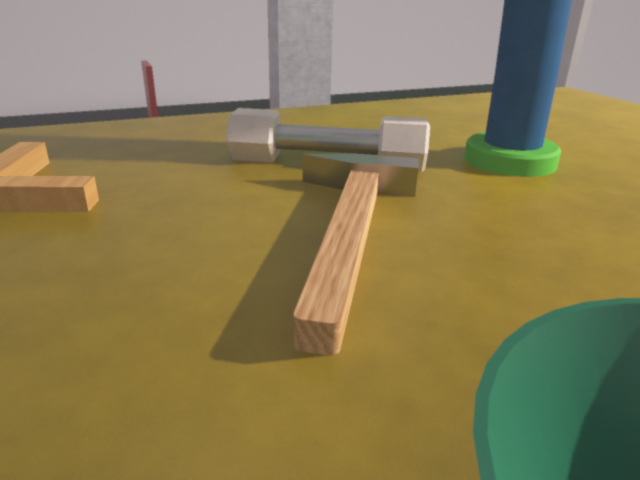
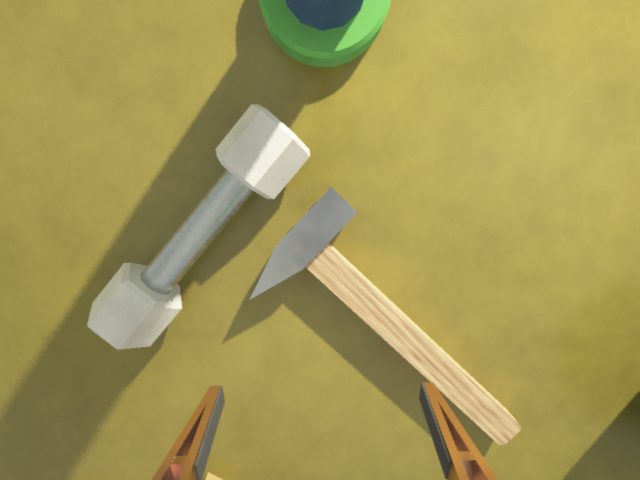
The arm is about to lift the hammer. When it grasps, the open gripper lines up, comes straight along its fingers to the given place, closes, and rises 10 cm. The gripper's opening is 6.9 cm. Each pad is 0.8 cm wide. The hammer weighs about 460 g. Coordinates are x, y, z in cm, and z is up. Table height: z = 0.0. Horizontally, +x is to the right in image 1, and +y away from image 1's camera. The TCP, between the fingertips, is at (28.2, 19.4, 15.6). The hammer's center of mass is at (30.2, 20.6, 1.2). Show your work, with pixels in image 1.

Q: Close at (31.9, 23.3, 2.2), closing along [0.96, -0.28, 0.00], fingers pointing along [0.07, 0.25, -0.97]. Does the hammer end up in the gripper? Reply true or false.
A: Open fingertips: (347, 155) and (425, 164)
Their height above the table: 2.2 cm
Way in: clear.
The fingers overlap it by 0.5 cm from their tips.
They meet a corner or a slope.
That's too steep for friction to hold.
Answer: false
